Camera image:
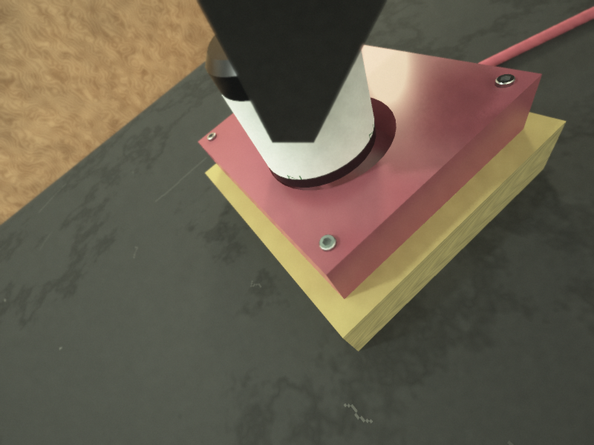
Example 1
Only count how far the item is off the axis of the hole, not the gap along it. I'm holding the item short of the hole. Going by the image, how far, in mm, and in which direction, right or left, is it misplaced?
2.6 mm, left
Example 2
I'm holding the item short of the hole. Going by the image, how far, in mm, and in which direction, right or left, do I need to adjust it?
2.6 mm, right
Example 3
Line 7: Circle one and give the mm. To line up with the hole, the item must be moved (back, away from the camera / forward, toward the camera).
Back, away from the camera, 4.8 mm
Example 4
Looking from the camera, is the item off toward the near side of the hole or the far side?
Near side
